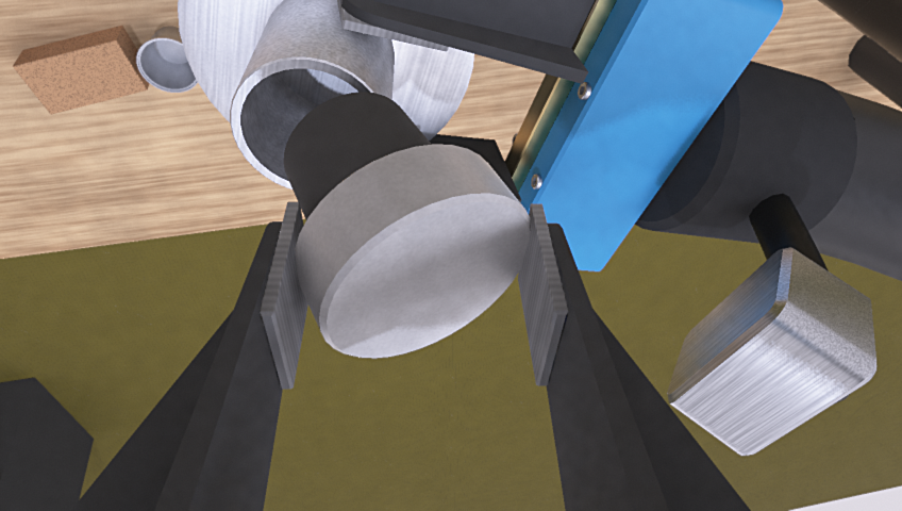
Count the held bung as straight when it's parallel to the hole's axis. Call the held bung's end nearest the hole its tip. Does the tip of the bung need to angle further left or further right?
Further right

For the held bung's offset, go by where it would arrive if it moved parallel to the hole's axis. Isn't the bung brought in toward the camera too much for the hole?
Yes

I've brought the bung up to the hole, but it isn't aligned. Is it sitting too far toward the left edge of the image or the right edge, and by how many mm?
The right edge, 9 mm
